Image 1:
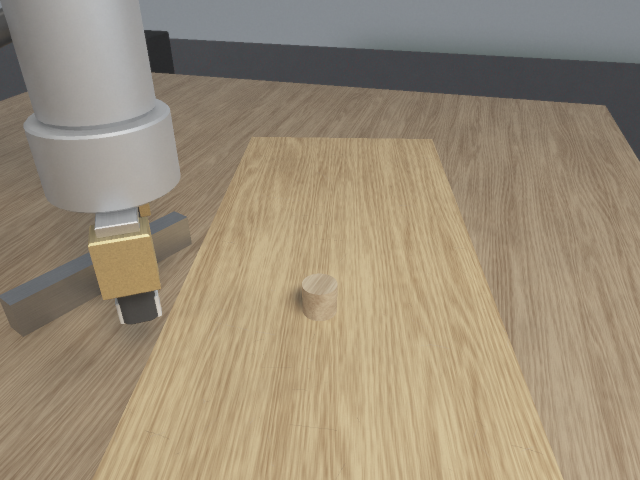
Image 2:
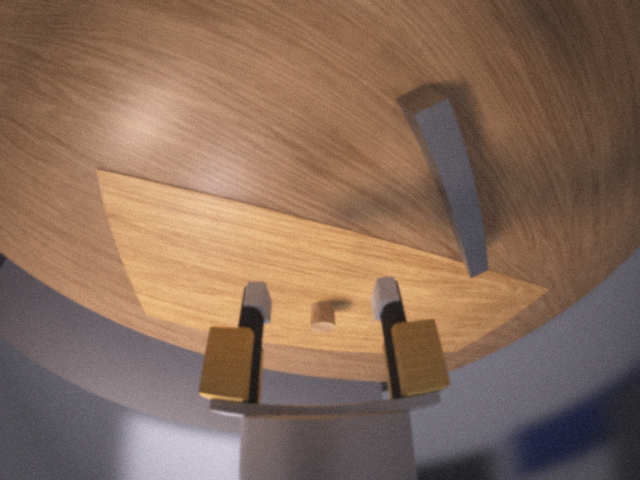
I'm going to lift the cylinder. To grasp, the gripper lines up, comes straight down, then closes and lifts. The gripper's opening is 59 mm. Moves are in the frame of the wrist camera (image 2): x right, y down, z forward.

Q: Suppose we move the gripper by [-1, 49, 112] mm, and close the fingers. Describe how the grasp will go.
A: It's held firmly, and lifts cleanly.
